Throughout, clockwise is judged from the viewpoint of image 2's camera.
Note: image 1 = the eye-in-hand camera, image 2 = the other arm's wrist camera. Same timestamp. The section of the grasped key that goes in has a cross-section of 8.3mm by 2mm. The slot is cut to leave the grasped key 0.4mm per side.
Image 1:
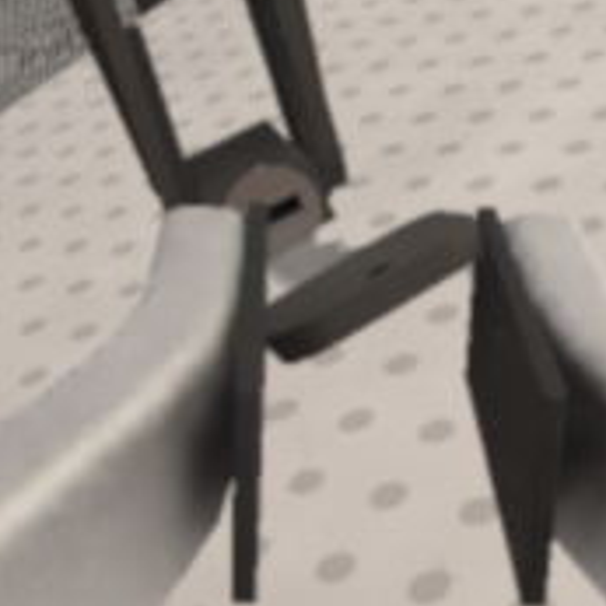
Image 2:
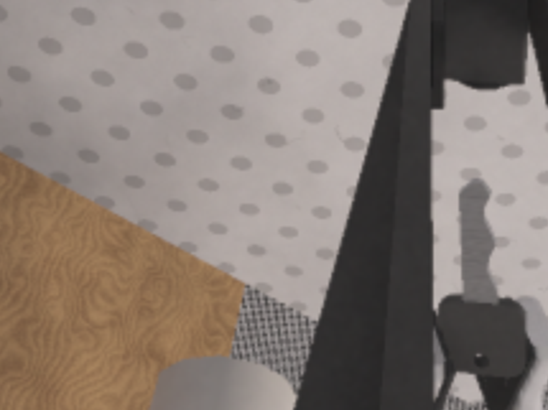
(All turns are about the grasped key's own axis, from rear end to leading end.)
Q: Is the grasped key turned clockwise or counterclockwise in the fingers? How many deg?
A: 31° clockwise
